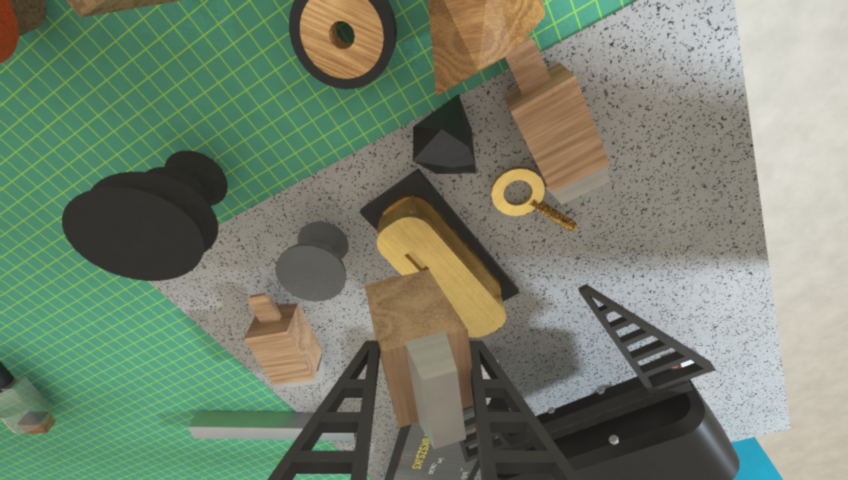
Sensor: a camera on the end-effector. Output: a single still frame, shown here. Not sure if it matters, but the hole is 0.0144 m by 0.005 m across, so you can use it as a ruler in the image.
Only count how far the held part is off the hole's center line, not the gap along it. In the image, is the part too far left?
Yes
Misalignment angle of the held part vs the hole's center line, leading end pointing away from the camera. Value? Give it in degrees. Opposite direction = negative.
15
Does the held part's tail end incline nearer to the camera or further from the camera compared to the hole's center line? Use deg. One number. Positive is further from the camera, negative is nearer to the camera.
-15
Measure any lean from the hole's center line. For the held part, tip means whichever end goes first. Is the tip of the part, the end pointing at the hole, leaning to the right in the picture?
No
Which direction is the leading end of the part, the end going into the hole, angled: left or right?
left
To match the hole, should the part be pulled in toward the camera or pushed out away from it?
Pushed out
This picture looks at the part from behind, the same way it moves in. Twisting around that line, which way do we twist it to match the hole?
Counterclockwise.
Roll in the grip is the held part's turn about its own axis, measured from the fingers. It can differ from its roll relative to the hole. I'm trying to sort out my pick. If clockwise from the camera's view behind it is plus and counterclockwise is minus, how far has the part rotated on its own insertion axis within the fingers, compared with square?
-8°
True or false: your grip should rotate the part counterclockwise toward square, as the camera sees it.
False
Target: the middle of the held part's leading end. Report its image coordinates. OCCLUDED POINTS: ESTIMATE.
(393, 285)
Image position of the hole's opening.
(417, 262)
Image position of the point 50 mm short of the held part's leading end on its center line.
(420, 352)
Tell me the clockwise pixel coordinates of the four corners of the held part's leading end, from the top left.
(388, 277), (394, 275), (397, 294), (392, 296)
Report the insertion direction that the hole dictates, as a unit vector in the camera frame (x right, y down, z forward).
[0.02, -0.55, 0.83]
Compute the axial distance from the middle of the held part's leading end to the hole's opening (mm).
31.1 mm
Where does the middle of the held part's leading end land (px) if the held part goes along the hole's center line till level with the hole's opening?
(398, 245)
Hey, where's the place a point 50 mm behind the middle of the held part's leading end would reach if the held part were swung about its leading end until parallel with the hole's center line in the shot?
(381, 382)
